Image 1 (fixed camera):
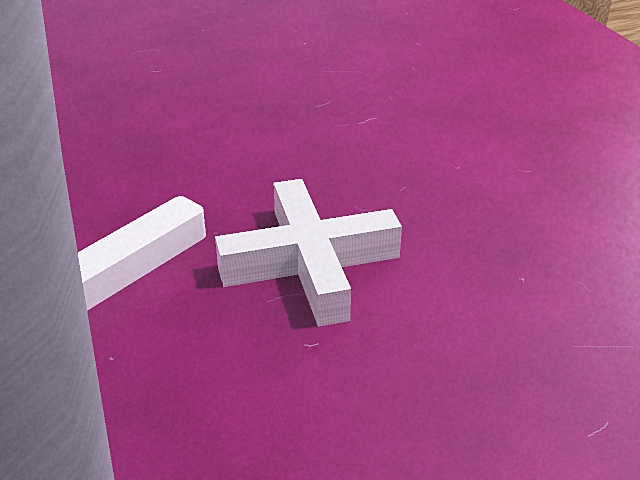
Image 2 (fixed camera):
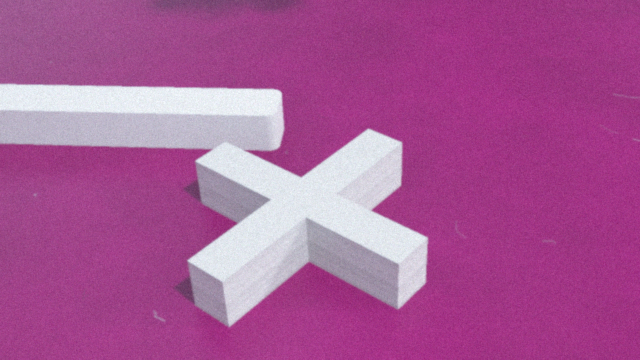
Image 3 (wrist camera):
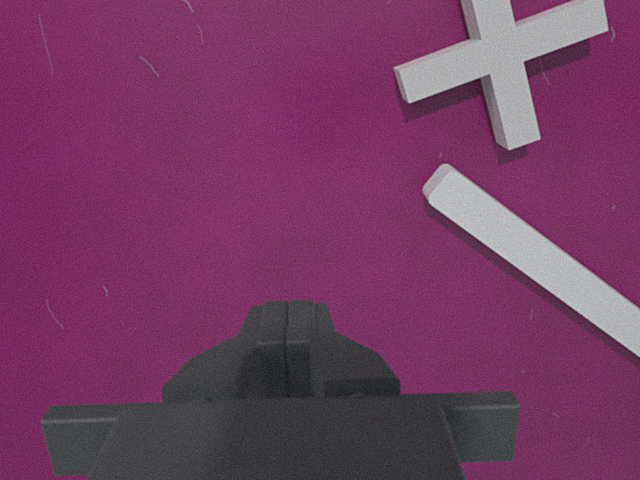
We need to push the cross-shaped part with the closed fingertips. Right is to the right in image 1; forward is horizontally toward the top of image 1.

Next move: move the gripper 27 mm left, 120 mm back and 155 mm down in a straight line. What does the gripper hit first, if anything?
The hammer
